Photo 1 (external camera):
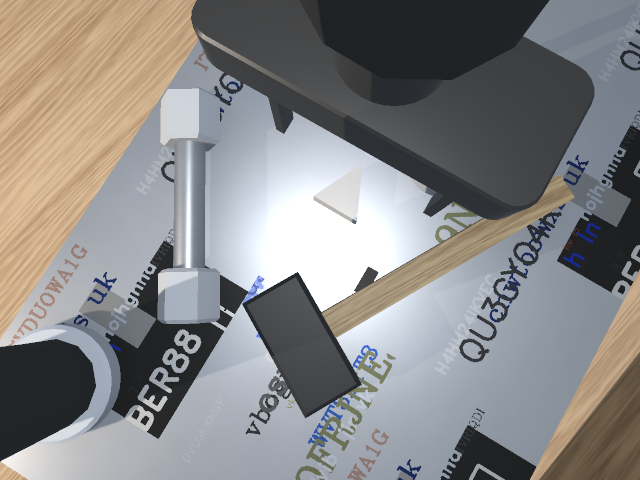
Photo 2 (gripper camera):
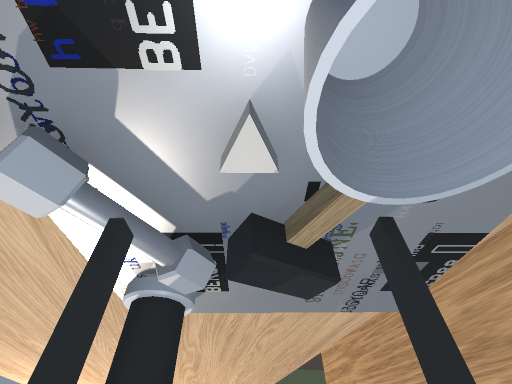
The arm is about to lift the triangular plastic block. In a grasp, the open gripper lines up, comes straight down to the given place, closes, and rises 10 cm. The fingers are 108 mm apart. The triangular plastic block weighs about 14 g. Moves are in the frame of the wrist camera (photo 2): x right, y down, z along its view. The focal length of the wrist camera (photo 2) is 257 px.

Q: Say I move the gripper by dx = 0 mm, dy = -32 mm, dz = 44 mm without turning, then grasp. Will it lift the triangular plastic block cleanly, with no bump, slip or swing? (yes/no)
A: no

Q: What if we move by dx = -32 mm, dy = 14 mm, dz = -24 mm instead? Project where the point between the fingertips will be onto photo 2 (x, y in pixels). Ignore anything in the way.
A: [159, 273]

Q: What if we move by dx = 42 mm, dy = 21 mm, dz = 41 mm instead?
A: [323, 250]

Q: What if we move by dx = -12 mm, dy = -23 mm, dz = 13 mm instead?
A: [229, 174]

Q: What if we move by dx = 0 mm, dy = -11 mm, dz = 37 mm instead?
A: [253, 198]

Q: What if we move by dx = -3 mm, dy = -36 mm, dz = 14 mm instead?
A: [247, 149]

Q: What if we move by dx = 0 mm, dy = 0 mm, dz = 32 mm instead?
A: [253, 217]

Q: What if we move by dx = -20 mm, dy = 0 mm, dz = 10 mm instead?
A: [212, 220]
